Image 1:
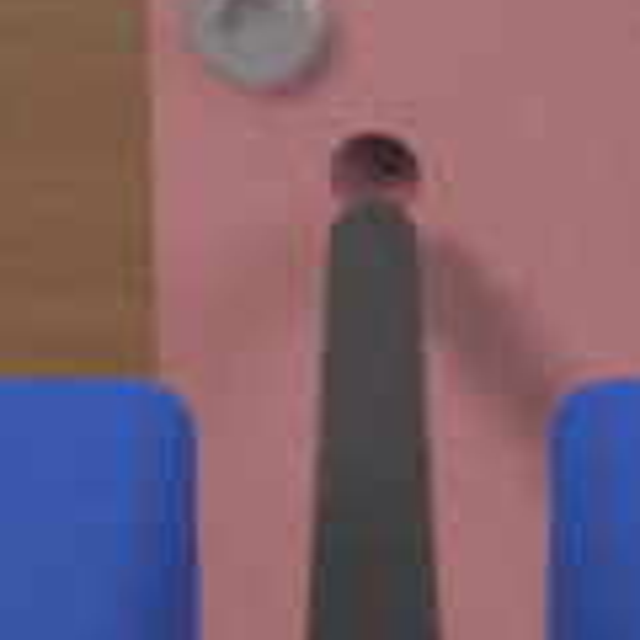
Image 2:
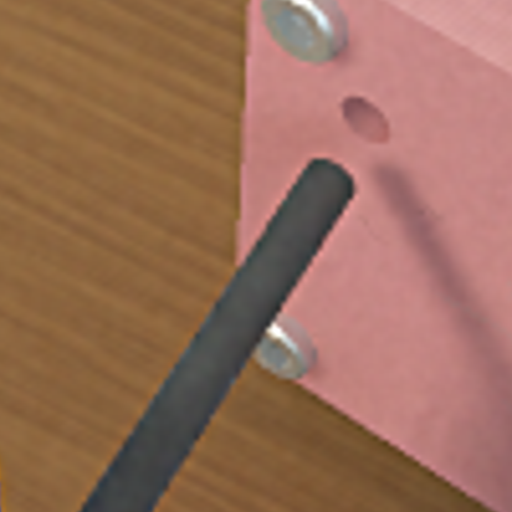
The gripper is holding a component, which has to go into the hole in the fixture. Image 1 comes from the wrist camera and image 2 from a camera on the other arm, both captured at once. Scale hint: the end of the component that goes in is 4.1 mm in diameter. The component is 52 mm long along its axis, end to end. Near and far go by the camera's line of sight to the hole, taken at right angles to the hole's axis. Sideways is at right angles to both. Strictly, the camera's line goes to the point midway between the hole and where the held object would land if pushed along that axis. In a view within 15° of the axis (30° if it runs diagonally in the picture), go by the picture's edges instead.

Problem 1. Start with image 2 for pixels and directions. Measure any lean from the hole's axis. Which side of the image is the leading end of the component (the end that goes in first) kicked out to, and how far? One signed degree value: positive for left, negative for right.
9°

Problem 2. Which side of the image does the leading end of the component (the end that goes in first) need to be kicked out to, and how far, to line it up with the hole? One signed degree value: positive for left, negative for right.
-9°

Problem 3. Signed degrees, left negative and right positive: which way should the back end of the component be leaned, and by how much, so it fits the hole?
-9°

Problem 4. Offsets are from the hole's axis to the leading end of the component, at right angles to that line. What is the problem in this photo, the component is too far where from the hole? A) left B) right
B
